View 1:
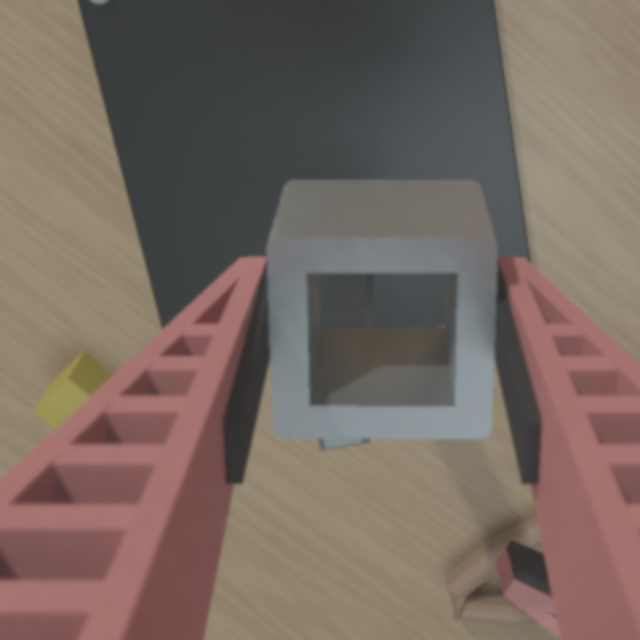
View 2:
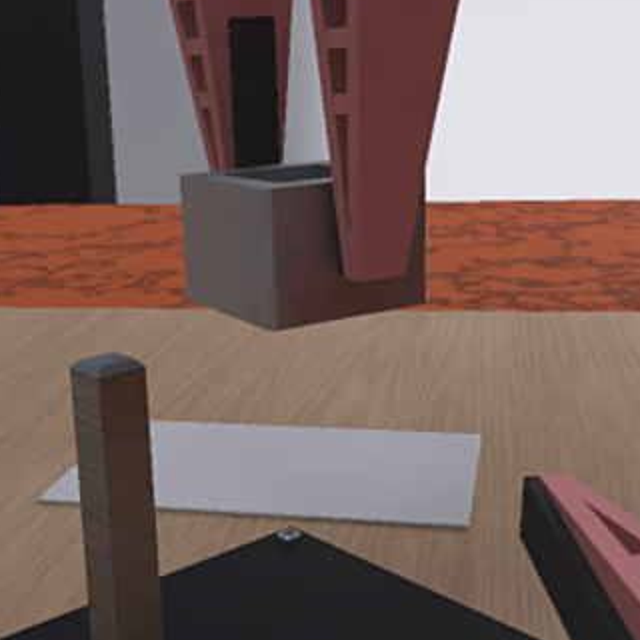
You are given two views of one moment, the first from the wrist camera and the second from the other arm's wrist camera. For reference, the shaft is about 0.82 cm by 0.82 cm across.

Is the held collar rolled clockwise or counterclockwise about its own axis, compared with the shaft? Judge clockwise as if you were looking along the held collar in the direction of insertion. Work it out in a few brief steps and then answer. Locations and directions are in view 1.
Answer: Across its leading end, its midline runs from (286, 269) to (478, 269)
Matched to the shaft, that would run from (288, 284) to (477, 254)
So it's rolled about 10° clockwise
=> Clockwise
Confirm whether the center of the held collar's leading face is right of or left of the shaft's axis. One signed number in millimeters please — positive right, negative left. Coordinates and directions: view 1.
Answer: +5.3
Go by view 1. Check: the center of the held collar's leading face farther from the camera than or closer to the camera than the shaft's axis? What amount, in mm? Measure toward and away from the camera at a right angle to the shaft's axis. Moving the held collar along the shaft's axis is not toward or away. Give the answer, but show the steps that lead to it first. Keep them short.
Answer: View 1: leading end at (382, 269), shaft at (340, 429)
View 2: leading end at (303, 301), shaft at (107, 359)
Let g be the gap along the axis, d the offset away from view 1's camera, and s the offset to the right in view 1
s ≈ 5.3 mm
In view 1 it looks -22.1 mm out along the axis: 0.57 g + 0.82 d - 0.02 s = -22.1
In view 2 it looks 6.5 mm out along the axis: 0.97 g - 0.08 d - 0.25 s = 6.5
Solving: g = 5.5 mm, d = -30.7 mm
=> 30.7 mm closer
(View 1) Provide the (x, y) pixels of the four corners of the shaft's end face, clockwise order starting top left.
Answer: (318, 416), (355, 410), (361, 442), (325, 448)
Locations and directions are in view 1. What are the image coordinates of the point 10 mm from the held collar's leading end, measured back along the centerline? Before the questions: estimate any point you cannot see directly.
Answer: (382, 302)
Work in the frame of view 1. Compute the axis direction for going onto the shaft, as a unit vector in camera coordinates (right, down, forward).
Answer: [0.00, -0.26, 0.97]
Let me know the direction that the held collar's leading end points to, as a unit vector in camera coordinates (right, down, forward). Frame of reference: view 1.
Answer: [0.00, -0.26, 0.97]
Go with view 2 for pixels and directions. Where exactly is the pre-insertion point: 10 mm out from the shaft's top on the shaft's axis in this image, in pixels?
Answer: (102, 293)
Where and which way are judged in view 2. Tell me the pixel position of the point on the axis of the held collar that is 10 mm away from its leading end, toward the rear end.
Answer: (301, 237)
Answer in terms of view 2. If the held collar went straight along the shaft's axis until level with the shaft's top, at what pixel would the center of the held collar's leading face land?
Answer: (304, 335)
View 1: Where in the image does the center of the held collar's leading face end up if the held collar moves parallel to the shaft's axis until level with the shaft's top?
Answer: (382, 253)
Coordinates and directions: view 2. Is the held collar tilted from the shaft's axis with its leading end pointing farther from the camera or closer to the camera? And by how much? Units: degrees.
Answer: 0 degrees
